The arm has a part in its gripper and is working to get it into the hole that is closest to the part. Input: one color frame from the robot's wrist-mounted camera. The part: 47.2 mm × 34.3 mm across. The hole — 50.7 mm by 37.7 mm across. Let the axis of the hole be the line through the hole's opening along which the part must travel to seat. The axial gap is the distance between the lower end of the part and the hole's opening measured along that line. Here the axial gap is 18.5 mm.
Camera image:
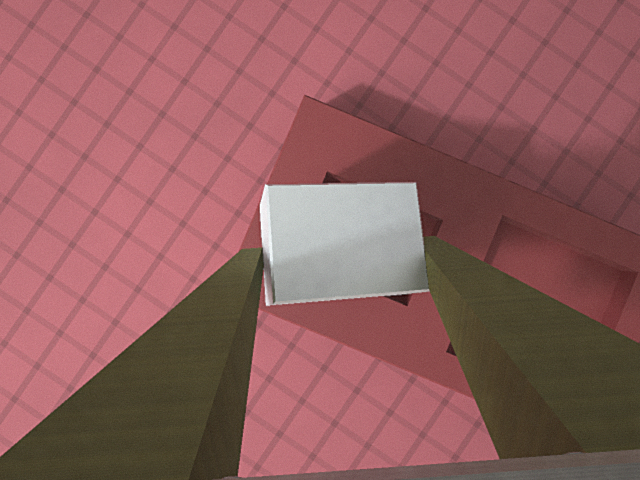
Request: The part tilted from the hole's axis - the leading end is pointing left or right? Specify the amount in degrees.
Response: 12 degrees left
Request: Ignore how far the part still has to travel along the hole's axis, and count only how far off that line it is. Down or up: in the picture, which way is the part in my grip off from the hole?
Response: down
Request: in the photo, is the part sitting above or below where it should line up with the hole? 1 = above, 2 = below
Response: 2
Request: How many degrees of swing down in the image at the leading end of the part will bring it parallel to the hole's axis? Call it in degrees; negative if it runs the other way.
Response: -9
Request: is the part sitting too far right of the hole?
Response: no
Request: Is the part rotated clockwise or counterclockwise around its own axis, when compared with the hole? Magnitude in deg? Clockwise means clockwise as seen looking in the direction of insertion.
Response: 26 degrees counterclockwise
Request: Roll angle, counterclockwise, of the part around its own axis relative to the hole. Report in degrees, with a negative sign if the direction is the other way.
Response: +26
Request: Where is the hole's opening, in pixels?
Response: [367, 238]
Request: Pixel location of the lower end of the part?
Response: [329, 251]
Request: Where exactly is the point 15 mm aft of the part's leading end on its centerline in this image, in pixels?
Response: [340, 244]
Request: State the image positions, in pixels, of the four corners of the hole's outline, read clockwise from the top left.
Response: [327, 171], [443, 219], [407, 306], [290, 257]
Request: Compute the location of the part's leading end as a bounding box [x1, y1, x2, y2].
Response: [261, 204, 394, 303]
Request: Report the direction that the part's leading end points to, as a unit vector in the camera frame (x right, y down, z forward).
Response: [-0.21, 0.17, 0.96]
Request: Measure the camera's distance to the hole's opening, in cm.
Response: 16.2 cm
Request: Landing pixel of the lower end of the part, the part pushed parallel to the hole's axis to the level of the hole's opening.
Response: [328, 250]
